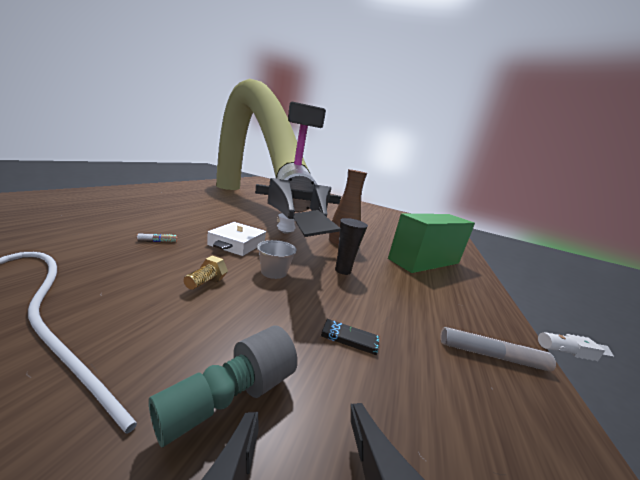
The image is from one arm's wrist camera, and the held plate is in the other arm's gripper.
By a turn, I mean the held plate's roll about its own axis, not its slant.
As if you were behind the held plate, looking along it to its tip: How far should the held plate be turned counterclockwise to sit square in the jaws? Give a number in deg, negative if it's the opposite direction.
15
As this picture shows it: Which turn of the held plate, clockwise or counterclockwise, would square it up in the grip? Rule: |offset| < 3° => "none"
Clockwise
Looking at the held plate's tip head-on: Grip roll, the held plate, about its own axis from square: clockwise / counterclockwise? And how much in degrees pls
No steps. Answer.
15° counterclockwise
